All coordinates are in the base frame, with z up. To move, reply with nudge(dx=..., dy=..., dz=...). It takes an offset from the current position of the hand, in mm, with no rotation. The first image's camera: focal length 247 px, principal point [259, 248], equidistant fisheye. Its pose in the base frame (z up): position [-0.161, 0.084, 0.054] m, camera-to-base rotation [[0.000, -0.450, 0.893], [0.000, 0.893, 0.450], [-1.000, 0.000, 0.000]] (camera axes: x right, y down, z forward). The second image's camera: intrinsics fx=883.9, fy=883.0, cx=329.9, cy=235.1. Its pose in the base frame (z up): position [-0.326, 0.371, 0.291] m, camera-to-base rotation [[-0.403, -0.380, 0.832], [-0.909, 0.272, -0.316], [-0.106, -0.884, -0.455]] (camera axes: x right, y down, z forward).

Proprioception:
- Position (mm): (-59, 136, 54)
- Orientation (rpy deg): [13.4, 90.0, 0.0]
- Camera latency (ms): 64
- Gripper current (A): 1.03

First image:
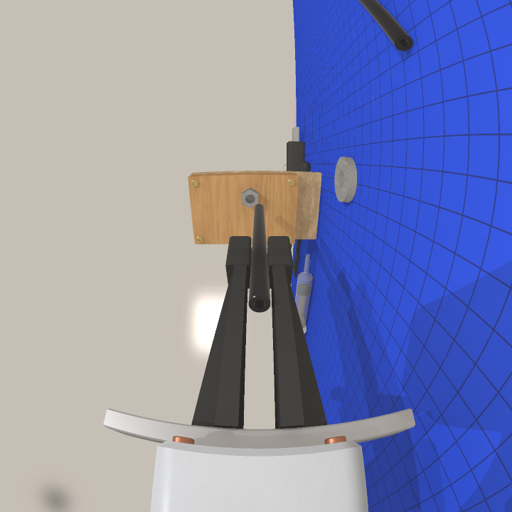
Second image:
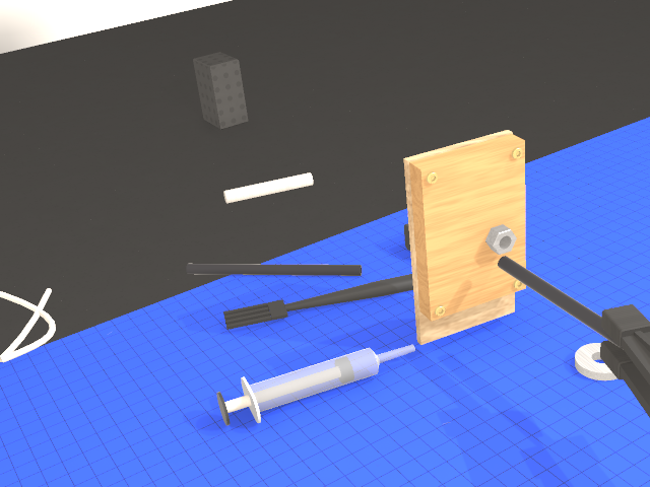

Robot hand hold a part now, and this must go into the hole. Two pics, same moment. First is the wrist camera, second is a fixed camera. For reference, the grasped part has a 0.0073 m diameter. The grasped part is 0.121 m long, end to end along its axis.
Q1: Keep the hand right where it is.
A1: nudge(dx=0, dy=0, dz=0)
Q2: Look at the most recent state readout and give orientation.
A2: [13.4, 90.0, 0.0]
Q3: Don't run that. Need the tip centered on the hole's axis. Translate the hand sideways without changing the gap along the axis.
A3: nudge(dx=0, dy=-6, dz=7)
